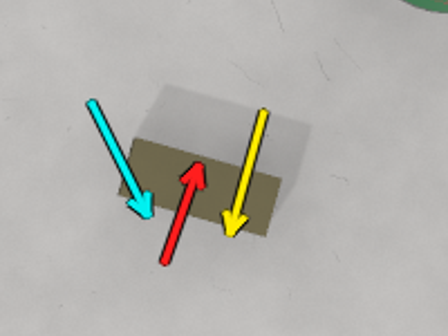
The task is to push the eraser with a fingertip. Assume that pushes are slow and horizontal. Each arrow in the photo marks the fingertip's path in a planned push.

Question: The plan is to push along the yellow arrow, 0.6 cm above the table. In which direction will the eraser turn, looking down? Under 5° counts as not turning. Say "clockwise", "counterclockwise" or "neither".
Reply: clockwise
